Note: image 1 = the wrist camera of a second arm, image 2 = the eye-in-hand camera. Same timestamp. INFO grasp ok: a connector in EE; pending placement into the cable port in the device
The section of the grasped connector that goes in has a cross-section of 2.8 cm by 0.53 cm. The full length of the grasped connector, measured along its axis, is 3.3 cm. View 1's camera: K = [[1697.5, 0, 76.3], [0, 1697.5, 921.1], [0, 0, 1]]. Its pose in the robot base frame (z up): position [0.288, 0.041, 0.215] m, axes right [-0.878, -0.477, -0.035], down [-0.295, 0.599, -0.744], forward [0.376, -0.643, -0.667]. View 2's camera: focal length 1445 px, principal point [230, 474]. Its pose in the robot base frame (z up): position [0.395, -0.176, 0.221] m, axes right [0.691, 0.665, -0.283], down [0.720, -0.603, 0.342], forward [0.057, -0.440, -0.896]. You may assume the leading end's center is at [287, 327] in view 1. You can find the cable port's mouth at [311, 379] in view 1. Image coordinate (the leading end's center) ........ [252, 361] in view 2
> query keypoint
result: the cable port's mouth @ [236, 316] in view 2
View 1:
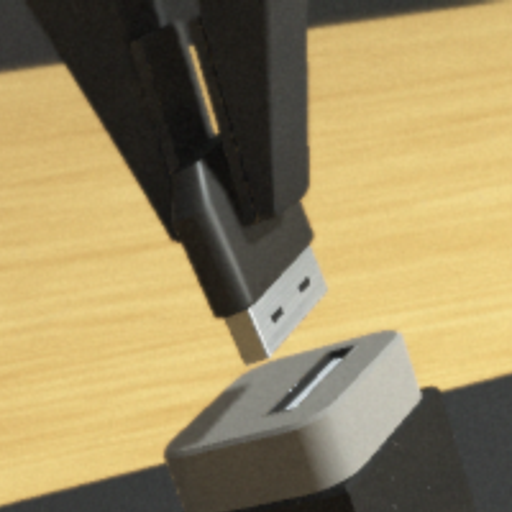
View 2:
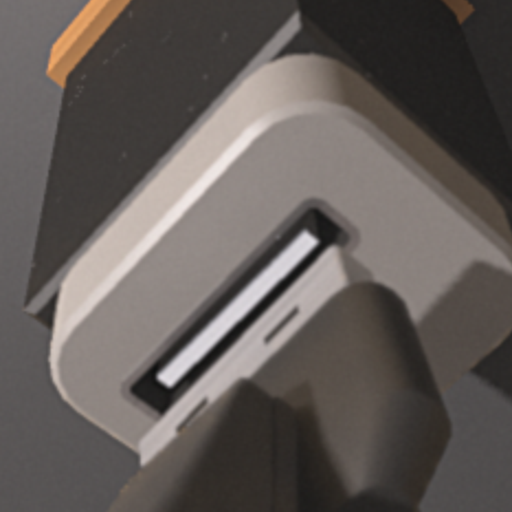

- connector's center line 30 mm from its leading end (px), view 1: [216, 159]
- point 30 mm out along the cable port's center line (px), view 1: [254, 211]
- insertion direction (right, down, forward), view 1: [0.39, 0.80, 0.46]
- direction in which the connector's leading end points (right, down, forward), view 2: [-0.09, -0.59, 0.80]
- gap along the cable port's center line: 10 mm
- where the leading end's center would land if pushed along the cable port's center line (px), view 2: [249, 305]
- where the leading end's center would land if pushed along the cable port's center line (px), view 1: [307, 383]

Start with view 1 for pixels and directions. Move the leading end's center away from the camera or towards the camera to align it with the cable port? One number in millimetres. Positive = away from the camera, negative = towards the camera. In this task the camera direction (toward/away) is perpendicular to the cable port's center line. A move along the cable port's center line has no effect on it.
2

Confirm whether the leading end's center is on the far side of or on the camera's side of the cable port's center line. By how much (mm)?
camera's side, 2 mm

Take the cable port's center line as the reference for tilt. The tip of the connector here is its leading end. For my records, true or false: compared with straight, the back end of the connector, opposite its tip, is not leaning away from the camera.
True

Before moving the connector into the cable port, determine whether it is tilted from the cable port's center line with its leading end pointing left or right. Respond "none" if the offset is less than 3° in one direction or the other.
right

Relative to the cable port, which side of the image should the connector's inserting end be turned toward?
Left
